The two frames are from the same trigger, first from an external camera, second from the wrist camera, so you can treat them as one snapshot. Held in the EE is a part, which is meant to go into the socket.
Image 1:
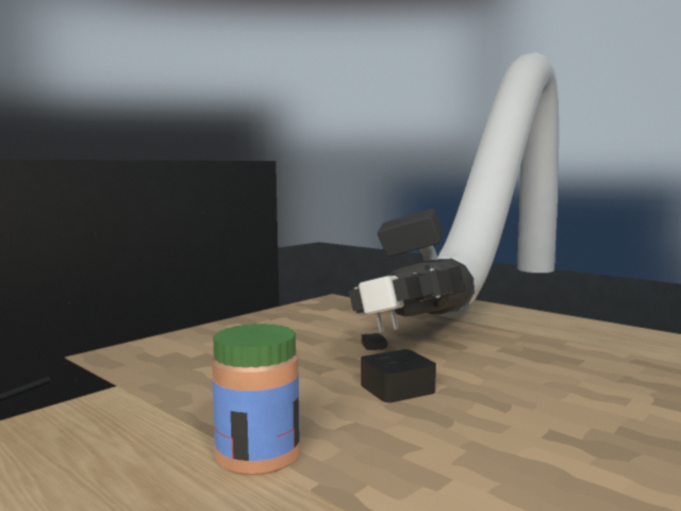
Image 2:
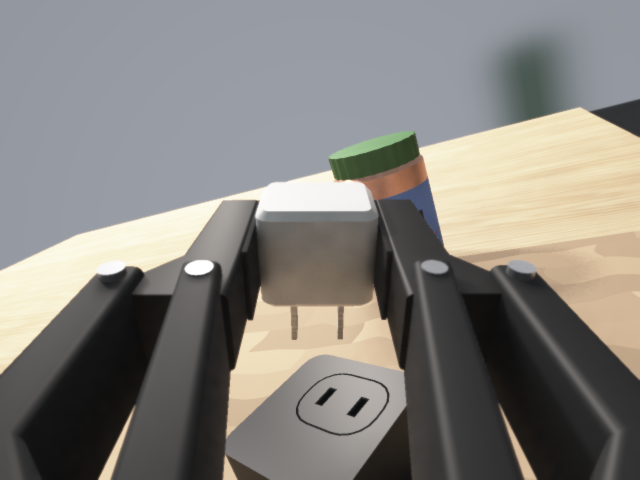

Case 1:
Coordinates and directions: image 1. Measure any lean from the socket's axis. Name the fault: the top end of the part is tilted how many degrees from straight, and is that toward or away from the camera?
14 degrees away from the camera
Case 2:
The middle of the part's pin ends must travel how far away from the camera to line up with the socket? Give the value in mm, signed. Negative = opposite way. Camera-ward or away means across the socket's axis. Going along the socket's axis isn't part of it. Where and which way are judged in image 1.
-0.1
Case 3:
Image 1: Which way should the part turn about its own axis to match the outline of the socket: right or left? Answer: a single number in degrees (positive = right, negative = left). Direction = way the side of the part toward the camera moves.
-40
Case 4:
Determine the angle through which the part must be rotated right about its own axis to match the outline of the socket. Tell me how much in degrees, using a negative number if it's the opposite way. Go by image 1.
-40
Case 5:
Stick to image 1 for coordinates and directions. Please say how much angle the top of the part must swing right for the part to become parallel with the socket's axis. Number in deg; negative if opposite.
13
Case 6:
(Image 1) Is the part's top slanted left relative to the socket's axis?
Yes
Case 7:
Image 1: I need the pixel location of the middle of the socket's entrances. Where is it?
(389, 360)
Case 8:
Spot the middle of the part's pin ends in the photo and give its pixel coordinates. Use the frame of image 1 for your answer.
(389, 330)
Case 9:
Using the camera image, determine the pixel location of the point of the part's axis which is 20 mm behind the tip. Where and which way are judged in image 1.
(383, 306)
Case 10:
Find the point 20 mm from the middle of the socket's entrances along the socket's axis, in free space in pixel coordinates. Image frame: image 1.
(389, 336)
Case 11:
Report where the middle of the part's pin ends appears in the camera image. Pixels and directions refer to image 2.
(317, 333)
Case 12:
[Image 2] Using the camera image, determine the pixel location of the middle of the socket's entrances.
(341, 401)
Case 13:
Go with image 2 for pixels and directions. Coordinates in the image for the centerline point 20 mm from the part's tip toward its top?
(317, 273)
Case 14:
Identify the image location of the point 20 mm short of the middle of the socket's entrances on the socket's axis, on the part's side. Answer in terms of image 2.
(321, 345)
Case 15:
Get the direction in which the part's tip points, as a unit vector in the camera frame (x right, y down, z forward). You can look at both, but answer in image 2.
[0.00, 0.89, 0.45]
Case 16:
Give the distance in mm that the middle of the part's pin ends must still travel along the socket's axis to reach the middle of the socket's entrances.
24.4 mm
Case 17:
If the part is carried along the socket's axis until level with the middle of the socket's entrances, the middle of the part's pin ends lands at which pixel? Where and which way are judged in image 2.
(341, 401)
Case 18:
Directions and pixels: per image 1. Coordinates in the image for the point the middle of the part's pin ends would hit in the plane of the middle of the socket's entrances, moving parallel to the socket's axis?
(389, 360)
